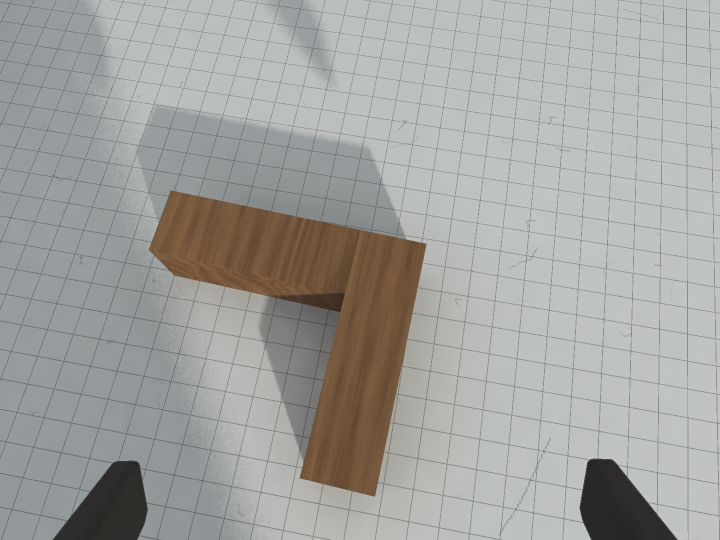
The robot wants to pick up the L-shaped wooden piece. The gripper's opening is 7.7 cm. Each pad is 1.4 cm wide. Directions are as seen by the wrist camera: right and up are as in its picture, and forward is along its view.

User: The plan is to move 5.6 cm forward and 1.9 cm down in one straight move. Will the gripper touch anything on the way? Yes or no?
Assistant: No

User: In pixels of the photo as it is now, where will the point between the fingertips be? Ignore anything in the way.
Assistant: [363, 477]

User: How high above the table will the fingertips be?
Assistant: 2.0 cm

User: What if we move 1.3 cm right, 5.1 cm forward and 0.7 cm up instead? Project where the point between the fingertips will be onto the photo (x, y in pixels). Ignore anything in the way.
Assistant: [411, 388]

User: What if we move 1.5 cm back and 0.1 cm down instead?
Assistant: [363, 530]
